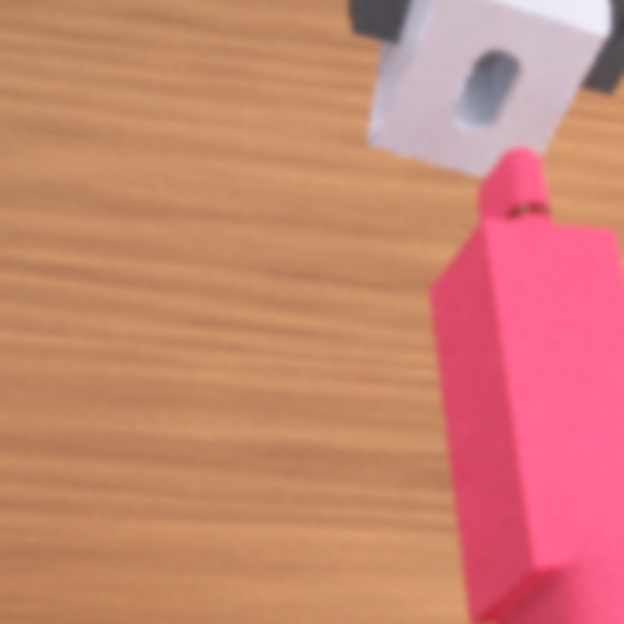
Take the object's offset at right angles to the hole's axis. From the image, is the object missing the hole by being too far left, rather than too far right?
No

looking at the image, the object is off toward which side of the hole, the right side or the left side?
the right side

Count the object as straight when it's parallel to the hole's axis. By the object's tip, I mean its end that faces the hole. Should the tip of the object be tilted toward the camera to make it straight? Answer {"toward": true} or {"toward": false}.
{"toward": false}

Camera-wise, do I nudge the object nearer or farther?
nearer

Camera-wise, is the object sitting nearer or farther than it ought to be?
farther

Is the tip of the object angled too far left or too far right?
Too far left

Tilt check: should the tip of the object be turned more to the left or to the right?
right

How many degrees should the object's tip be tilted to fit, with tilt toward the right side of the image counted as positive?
9°
